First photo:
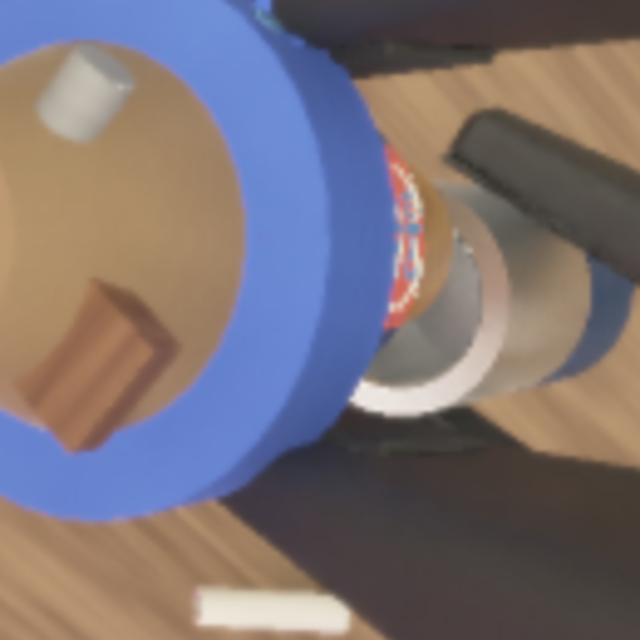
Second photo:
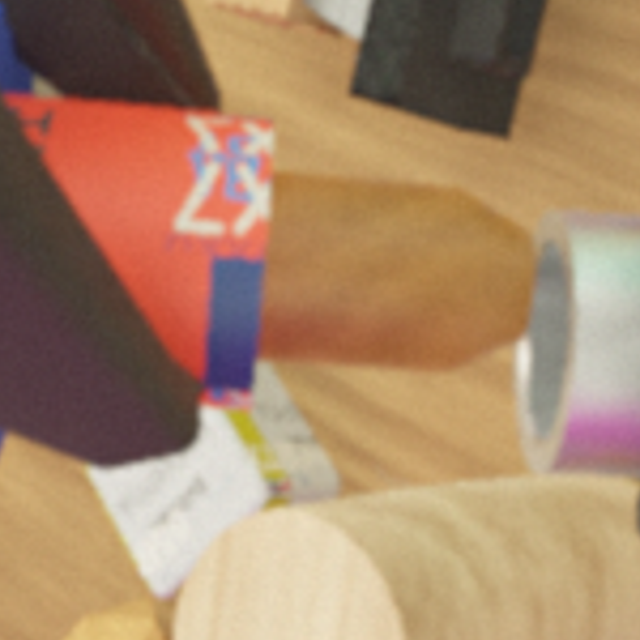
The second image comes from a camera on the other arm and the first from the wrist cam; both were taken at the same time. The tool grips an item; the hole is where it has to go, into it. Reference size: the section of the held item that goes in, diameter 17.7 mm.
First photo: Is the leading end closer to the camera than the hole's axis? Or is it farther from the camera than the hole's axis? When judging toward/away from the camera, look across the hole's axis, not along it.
closer

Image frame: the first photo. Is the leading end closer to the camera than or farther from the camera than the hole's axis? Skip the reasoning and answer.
closer

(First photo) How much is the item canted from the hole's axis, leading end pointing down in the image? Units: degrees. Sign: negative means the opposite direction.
1

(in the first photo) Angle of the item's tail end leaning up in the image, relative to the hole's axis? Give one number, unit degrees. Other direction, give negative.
1

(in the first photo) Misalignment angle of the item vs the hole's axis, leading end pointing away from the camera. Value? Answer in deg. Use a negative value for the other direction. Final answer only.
0

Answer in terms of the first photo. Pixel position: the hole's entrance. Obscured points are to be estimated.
(394,297)

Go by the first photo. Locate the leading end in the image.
(396,243)

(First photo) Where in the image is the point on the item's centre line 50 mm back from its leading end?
(136,238)

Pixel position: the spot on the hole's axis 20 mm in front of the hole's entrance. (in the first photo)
(307,304)

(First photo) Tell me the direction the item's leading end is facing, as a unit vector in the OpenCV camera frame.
[0.62, 0.02, 0.78]

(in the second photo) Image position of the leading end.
(522,286)

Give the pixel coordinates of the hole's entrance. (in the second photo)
(543,342)

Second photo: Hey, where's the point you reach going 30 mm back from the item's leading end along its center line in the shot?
(202,261)

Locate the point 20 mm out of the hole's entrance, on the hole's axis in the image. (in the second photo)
(329,330)

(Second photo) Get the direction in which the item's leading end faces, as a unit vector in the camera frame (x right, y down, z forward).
[0.98, 0.07, 0.17]

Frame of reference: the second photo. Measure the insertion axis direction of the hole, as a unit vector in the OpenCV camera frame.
[0.98, 0.05, 0.18]

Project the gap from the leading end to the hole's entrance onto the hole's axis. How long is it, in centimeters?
0.17 cm

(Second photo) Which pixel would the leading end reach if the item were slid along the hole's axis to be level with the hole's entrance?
(540,287)

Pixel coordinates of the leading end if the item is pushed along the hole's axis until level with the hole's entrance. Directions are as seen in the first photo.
(403,243)
